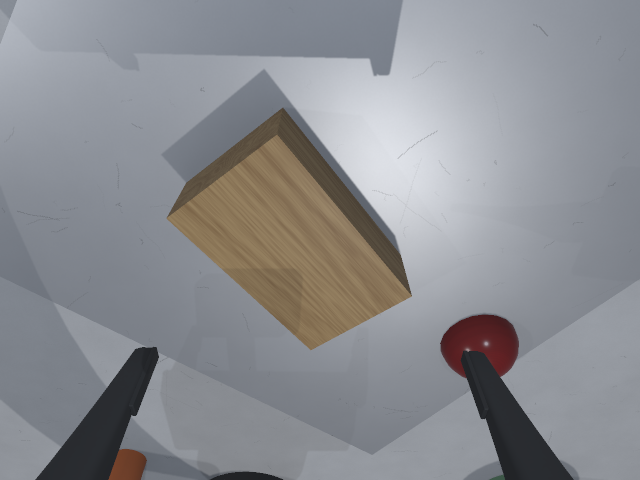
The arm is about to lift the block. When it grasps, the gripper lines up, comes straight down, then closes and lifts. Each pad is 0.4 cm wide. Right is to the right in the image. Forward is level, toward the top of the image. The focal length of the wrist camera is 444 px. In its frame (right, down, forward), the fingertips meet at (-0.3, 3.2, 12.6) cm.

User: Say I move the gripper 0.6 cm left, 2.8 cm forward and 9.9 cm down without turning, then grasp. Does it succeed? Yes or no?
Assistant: No
